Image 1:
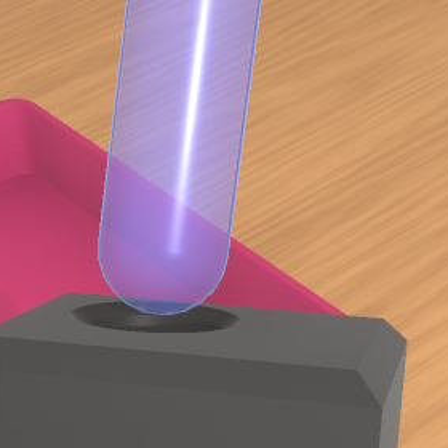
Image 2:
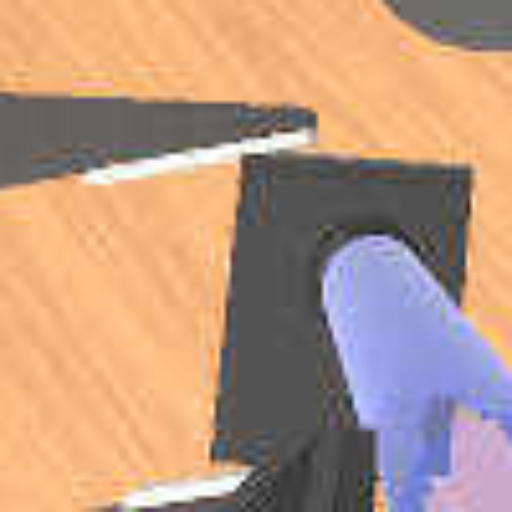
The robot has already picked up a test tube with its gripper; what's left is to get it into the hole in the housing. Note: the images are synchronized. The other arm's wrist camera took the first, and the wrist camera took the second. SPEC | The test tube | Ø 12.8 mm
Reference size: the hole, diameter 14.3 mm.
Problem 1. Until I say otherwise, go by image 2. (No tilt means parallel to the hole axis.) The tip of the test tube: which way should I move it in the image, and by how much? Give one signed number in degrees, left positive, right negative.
-8.1°

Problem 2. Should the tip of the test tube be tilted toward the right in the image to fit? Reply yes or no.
yes

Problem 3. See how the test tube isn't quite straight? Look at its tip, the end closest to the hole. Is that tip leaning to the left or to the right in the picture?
Left

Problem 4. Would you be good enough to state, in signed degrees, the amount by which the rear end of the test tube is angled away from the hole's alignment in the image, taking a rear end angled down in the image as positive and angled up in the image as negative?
+3.5°
